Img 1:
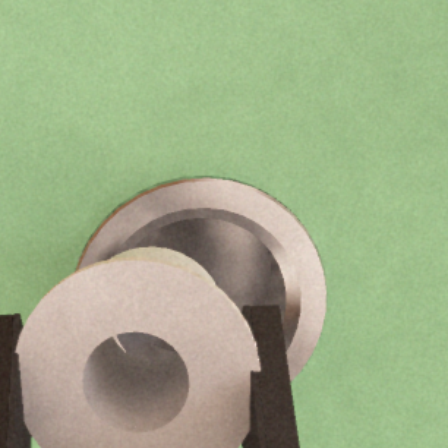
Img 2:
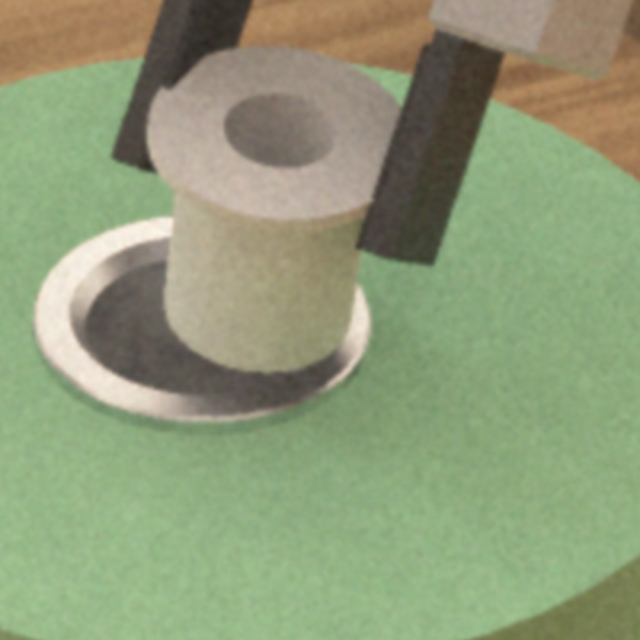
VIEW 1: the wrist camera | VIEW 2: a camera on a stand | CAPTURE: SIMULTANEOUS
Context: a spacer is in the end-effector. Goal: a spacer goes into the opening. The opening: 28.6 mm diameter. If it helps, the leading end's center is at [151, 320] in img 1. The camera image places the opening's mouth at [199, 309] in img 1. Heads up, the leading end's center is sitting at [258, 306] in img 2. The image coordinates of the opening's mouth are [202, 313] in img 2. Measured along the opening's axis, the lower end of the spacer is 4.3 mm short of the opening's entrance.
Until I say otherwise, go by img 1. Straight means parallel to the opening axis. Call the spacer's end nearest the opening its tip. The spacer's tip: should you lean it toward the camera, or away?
toward
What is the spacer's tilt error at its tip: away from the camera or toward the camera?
The tip is off by 4° away from the camera.
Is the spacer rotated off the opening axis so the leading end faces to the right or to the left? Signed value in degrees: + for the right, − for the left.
5
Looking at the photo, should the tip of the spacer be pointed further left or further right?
It should be pointed further left.
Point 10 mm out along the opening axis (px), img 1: [204, 331]
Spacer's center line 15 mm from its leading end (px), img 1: [143, 350]
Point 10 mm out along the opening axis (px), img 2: [204, 247]
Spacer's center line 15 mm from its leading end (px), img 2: [270, 214]
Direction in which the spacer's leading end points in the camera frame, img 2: [-0.13, 0.78, 0.61]
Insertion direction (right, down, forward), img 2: [-0.07, 0.84, 0.53]
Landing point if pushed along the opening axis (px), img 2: [257, 333]
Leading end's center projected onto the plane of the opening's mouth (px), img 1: [150, 311]
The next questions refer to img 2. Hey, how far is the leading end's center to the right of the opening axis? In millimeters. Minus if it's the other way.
7
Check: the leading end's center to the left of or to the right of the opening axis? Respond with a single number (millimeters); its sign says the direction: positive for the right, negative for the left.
7
